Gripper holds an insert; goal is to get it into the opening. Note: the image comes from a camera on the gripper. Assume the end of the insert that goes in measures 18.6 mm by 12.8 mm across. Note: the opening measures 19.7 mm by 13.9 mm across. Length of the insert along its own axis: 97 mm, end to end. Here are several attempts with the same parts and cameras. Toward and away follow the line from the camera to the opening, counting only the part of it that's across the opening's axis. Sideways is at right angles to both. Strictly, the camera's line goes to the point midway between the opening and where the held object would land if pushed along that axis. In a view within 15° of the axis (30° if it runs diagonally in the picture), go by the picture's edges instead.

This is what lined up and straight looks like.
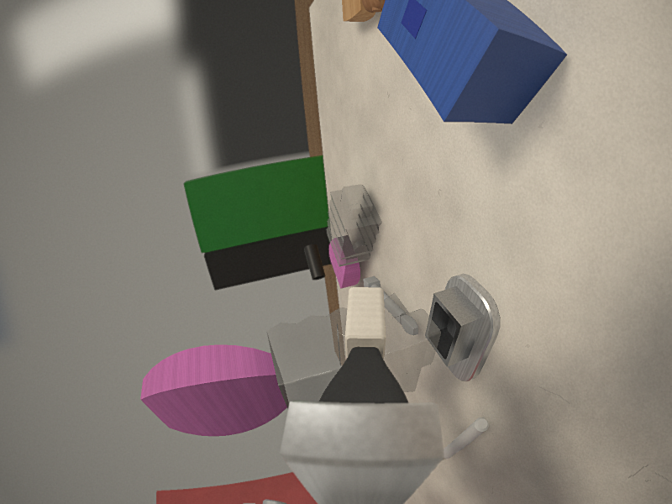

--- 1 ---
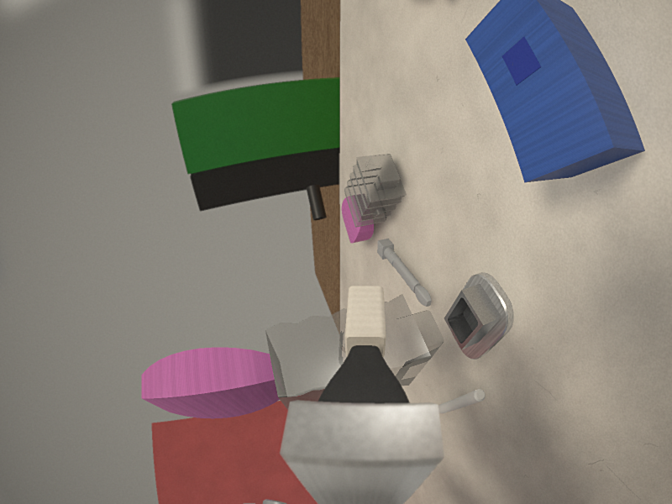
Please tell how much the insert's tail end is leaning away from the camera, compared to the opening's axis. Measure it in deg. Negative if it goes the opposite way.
2
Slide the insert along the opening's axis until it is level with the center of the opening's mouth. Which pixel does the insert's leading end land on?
[479, 316]
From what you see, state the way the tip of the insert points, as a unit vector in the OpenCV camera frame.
[0.96, -0.19, 0.20]
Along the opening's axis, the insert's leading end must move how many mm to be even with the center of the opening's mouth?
23.3 mm
